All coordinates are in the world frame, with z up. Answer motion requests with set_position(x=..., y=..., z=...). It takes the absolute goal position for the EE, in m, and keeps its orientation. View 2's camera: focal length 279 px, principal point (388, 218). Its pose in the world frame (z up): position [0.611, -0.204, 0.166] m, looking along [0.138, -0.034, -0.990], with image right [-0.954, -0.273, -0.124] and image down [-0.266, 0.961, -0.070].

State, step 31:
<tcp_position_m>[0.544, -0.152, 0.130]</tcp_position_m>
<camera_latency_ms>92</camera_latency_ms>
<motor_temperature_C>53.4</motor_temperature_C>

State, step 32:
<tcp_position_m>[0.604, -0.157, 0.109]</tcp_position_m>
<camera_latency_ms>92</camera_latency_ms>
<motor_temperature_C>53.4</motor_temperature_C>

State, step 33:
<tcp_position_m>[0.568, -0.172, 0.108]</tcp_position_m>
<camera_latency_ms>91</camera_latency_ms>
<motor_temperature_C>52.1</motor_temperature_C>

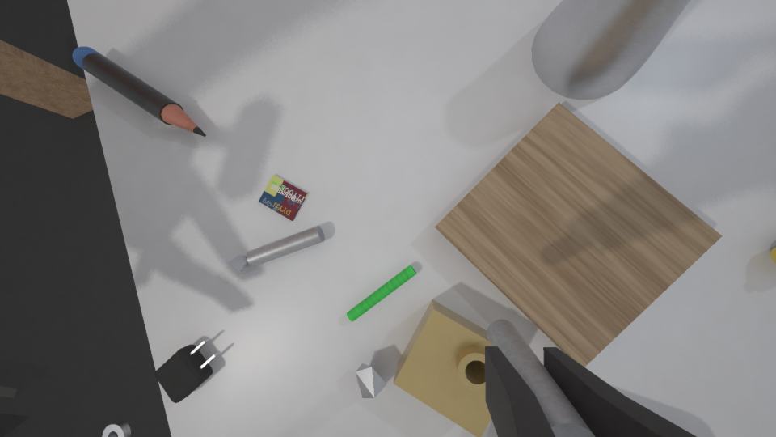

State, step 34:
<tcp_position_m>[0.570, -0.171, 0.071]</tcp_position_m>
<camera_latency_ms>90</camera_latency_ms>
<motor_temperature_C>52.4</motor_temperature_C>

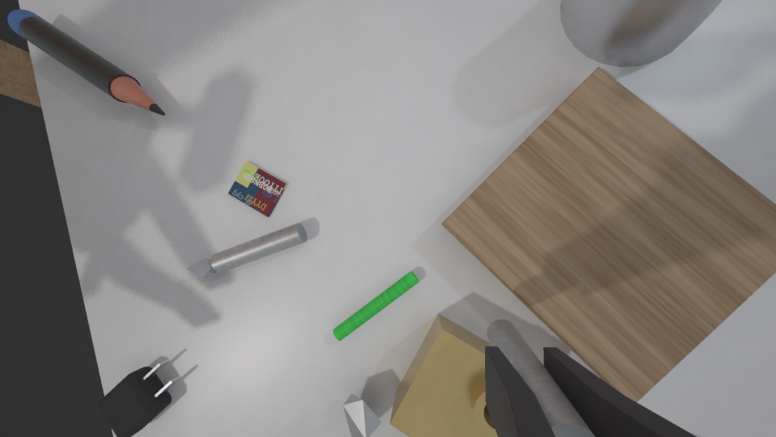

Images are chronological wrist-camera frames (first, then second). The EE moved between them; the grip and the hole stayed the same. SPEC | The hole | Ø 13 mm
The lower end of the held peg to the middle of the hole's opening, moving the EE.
set_position(x=0.561, y=-0.137, z=0.066)

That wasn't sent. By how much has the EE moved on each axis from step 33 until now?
[0.002, 0.001, -0.037]

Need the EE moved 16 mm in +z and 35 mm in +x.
set_position(x=0.605, y=-0.171, z=0.087)

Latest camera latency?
90 ms
